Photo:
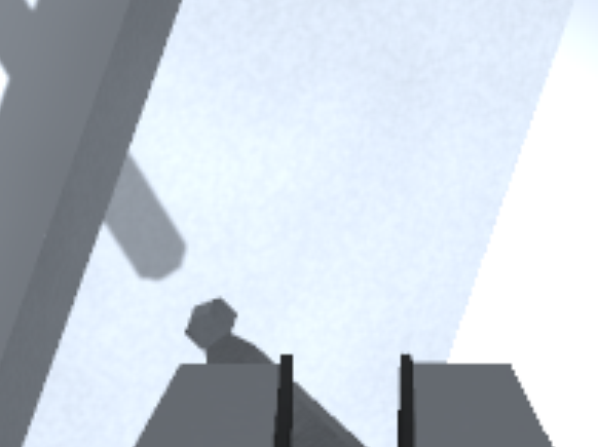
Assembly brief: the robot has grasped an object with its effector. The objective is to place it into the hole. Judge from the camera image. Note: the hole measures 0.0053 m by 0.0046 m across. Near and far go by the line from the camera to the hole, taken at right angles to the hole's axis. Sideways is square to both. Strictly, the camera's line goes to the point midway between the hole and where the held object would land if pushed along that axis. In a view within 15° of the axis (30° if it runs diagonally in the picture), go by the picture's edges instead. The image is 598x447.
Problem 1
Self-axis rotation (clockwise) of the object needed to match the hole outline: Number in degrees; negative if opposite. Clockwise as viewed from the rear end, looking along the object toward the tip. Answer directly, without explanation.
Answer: 18

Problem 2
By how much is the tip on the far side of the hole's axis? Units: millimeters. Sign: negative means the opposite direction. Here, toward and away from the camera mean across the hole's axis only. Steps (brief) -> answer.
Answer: Tip at (229, 360), hole at (211, 323)
Gap along the axis ≈ 8.1 mm
Pushed straight in, it lands at (202, 320)
Its miss has a component of 7.9 px nearer to the camera
Scale that way ≈ 9.2 px/mm
Offset = 7.9 / 9.2 = 0.9 mm
So: -0.9

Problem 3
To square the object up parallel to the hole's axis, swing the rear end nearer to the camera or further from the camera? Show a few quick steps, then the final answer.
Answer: If it were straight, the object would be seen about 33° from end-on
It's seen about 11° from end-on
Its rear end leans 33 - 11 = 22° nearer to the camera, so its tip points further from the camera
So: Further

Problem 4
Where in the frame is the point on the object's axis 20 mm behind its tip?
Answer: (264, 397)

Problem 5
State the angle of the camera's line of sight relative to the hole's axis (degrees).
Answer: 32
